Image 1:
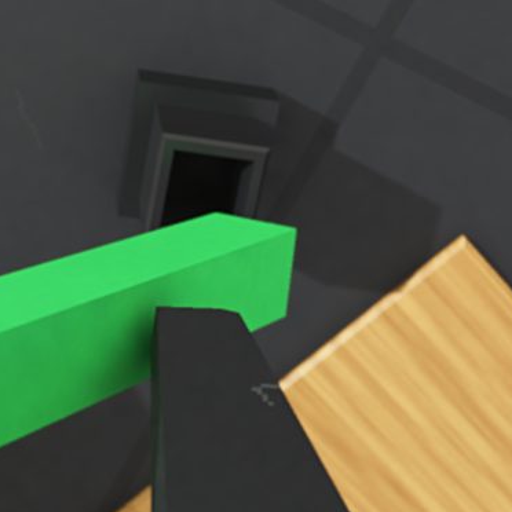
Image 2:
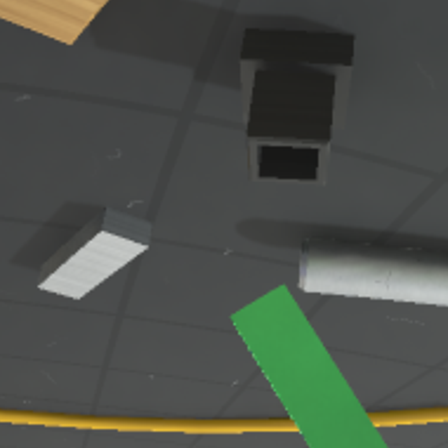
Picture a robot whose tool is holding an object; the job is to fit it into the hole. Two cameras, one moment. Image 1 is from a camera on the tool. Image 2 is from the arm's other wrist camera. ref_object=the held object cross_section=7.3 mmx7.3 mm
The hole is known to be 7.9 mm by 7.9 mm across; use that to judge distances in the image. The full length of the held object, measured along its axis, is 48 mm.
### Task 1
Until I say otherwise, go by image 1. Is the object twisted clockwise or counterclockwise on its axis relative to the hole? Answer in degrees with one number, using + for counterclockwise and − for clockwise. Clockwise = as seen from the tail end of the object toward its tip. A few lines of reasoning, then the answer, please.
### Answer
Across its tip, its midline runs from (245, 306) to (255, 220)
Matched to the hole, that would run from (241, 305) to (259, 221)
So it's rolled about 6° counterclockwise
Answer: 6
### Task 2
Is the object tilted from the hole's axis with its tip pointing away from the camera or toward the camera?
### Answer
away
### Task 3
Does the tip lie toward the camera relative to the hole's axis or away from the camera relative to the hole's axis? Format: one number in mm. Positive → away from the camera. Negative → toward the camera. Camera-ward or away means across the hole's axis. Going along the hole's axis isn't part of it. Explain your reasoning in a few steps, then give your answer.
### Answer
Image 1: tip at (250, 264), hole at (206, 194)
Image 2: tip at (260, 309), hole at (287, 163)
Let g be the gap along the axis, d the offset away from image 1's camera, and s the offset to the right in image 1
s ≈ 1.9 mm
In image 1 it looks 6.6 mm out along the axis: 0.32 g + 0.95 d - 0.02 s = 6.6
In image 2 it looks 17.9 mm out along the axis: 0.83 g - 0.48 d + 0.27 s = 17.9
Solving: g = 20.9 mm, d = -0.1 mm
Answer: -0.1
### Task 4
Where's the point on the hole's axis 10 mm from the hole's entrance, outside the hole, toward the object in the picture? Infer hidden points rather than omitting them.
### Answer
(216, 228)
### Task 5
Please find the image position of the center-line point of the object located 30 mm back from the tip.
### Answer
(43, 341)
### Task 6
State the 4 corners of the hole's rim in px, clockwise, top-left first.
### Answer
(173, 149), (255, 160), (238, 237), (159, 226)
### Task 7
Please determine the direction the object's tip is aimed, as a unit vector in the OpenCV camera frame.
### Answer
[0.57, -0.23, 0.78]
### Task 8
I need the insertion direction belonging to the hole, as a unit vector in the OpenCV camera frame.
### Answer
[0.02, -0.43, 0.90]
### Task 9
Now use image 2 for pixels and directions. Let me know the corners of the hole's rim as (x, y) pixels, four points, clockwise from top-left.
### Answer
(256, 145), (319, 148), (316, 180), (258, 177)
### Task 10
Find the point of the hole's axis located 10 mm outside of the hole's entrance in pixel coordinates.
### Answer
(281, 228)
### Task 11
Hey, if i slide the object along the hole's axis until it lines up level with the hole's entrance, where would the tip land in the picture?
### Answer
(274, 166)
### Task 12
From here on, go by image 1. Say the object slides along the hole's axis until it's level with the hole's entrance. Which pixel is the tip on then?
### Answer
(225, 187)
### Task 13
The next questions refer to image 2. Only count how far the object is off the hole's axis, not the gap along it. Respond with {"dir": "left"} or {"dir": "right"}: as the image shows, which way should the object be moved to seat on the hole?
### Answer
{"dir": "right"}
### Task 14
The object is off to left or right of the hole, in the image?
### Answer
Left
